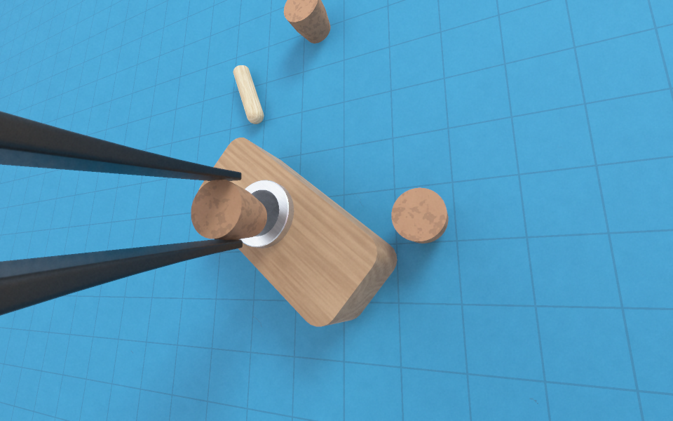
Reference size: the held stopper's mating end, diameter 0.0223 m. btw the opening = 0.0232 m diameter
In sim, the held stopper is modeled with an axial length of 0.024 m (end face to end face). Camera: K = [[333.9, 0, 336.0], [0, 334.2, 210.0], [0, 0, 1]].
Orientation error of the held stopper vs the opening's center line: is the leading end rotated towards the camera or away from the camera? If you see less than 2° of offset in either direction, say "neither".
Away
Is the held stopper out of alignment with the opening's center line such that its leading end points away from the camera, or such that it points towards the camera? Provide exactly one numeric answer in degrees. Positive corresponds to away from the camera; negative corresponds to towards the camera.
5
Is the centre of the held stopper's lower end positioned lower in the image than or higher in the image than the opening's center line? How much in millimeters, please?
3.8 mm lower
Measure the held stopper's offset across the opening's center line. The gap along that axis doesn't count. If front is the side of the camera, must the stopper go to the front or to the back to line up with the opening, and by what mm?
To the back, 3.8 mm.
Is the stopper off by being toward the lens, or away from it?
Toward the lens, 3.8 mm.
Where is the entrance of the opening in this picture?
(259,212)
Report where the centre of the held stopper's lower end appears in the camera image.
(250,218)
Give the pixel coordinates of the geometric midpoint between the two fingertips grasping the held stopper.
(230,210)
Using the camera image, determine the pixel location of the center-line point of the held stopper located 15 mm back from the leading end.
(229,212)
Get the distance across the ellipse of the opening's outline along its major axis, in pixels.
48
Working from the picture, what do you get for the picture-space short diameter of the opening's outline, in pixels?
38
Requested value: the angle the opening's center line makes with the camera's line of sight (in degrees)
39
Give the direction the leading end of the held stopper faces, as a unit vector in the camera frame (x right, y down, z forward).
[0.33, 0.19, 0.93]
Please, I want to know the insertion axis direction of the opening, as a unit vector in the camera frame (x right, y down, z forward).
[0.41, 0.21, 0.89]
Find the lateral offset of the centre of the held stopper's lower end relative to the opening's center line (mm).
5.4
